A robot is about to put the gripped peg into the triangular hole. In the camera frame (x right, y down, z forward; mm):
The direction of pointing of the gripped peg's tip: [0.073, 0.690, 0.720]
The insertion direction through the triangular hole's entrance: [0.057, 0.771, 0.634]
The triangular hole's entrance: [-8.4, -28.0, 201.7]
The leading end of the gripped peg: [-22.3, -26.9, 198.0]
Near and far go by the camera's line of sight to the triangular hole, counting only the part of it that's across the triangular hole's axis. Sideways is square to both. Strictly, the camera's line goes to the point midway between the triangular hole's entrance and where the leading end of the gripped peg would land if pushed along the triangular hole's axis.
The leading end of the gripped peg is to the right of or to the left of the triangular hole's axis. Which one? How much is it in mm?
14.2 mm left
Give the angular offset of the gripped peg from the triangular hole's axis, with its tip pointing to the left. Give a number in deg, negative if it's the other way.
-2
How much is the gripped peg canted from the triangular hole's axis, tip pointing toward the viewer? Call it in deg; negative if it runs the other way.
-7
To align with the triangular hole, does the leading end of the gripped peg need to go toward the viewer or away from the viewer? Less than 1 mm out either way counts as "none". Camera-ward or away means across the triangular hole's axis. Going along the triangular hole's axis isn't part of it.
away
